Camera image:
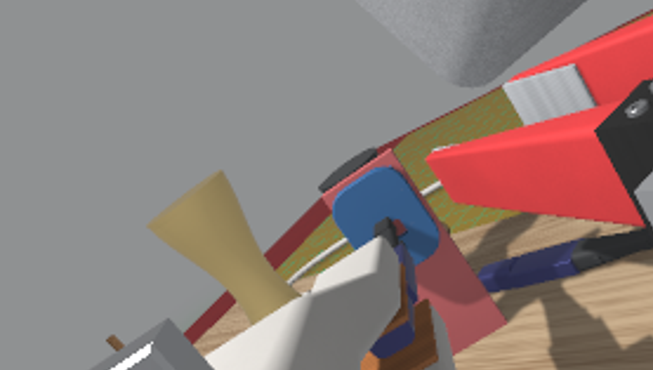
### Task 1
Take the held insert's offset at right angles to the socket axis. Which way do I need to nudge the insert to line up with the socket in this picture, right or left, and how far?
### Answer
Right, 3.2 mm

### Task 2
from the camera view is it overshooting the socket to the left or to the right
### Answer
to the left

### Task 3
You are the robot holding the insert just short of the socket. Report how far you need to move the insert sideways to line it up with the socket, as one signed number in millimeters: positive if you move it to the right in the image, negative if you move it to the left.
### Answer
+3.2 mm
